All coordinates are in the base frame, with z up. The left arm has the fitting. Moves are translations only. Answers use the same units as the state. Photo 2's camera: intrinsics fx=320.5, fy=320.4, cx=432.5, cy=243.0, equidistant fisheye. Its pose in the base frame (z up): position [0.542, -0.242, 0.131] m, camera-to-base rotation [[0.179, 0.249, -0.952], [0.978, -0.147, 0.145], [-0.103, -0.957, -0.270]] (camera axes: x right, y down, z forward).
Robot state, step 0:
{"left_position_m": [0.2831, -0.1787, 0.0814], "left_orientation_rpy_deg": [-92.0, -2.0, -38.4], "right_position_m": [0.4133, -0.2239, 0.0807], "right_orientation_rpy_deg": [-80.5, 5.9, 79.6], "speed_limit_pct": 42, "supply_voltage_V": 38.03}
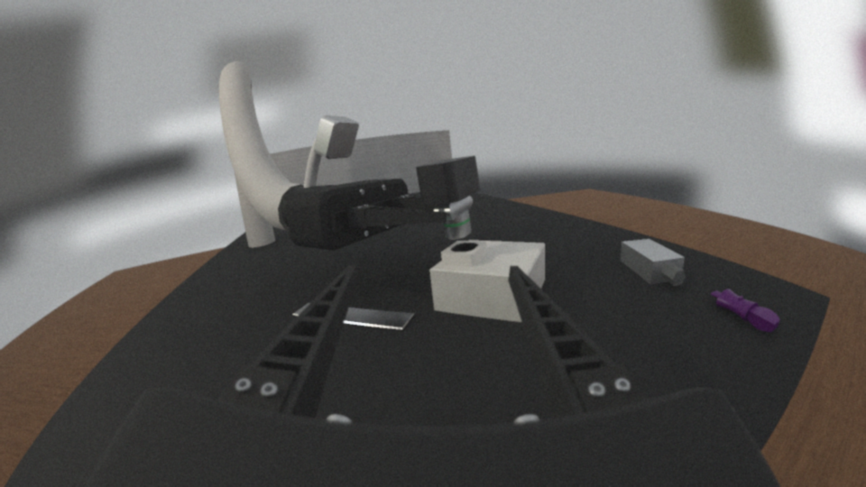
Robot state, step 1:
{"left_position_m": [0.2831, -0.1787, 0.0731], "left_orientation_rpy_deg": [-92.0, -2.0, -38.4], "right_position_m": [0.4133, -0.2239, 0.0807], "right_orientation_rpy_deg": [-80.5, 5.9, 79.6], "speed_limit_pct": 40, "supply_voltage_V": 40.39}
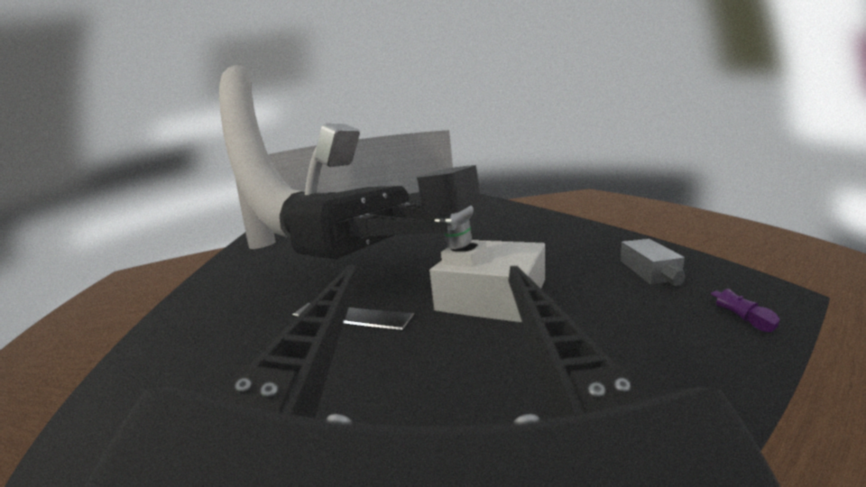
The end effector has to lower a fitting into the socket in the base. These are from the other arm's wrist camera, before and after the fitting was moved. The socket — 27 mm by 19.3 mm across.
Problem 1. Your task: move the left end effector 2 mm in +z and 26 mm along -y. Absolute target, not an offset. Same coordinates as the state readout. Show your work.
Now at [0.2831, -0.1787, 0.0731]
Move by [0.0000, -0.0260, 0.0020]
x: 0.2831 + 0.0000 = 0.2831
y: -0.1787 - 0.0260 = -0.2047
z: 0.0731 + 0.0020 = 0.0751
Final answer: [0.2831, -0.2047, 0.0751]

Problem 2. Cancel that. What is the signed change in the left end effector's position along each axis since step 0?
[0.0000, 0.0000, -0.0083]

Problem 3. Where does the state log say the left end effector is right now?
[0.2831, -0.1787, 0.0731]

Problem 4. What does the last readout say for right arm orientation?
[-80.5, 5.9, 79.6]
